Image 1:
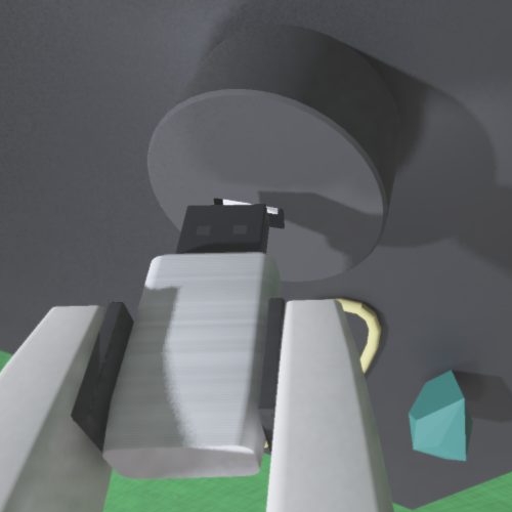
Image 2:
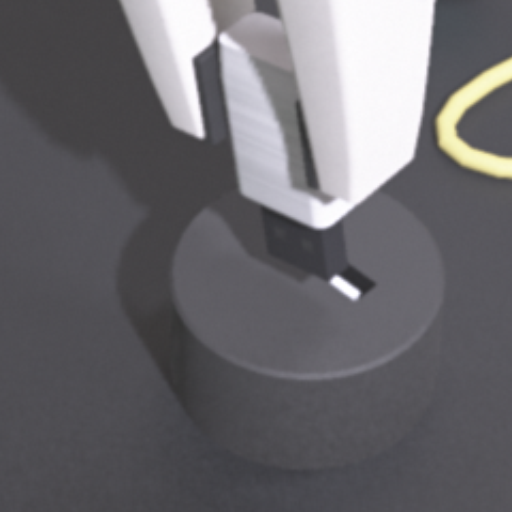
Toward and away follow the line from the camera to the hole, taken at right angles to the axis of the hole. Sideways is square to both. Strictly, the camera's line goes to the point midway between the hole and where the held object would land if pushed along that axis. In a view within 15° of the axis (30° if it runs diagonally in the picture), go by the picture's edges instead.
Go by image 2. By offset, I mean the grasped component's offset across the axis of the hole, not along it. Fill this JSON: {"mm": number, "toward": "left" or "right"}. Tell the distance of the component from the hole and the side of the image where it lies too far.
{"mm": 4, "toward": "left"}

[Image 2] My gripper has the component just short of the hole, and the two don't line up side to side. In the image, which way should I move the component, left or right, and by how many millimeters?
Right, 4 mm

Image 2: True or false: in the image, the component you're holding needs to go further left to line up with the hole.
False

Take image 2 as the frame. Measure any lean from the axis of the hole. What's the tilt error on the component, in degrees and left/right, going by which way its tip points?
8° right

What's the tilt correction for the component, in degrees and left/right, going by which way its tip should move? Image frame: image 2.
8° left

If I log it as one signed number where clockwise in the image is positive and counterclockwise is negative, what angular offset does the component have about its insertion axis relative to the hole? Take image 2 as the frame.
-4°

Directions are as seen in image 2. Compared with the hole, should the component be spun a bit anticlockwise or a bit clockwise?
clockwise

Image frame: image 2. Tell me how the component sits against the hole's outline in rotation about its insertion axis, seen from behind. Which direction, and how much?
Counterclockwise, 4 degrees

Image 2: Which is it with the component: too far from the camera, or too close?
Too close to the camera, 5 mm.

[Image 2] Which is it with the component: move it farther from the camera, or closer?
Move it farther from the camera, 5 mm.

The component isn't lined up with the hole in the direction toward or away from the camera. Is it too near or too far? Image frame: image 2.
Too near

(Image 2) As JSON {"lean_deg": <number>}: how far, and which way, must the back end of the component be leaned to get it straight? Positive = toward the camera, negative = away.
{"lean_deg": 8}
